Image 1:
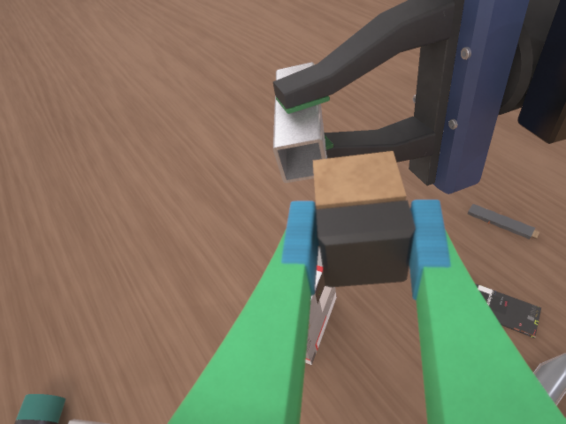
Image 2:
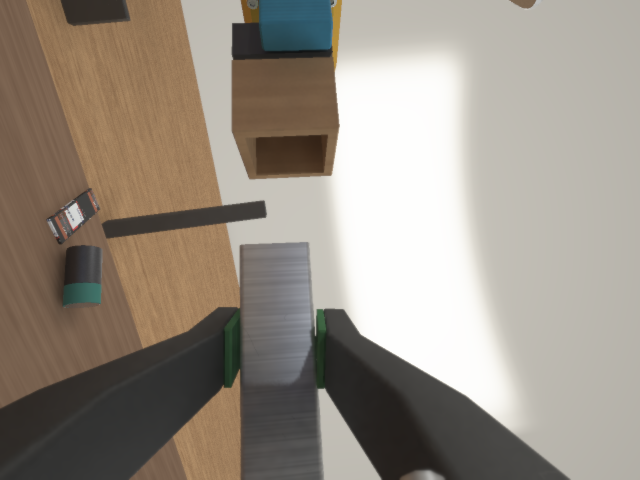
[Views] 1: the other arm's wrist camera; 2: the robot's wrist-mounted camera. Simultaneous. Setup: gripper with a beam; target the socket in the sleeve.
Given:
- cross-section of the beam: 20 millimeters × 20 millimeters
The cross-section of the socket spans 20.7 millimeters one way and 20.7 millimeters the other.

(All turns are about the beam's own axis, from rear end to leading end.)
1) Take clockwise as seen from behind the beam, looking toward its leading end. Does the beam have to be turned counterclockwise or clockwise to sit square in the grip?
Counterclockwise
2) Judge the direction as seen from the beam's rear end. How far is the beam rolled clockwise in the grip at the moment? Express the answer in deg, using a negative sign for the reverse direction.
4
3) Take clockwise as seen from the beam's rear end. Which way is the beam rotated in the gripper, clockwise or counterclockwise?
Clockwise
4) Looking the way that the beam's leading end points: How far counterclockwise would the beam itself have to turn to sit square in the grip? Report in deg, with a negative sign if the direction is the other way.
4
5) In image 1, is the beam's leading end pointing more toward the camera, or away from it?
Toward
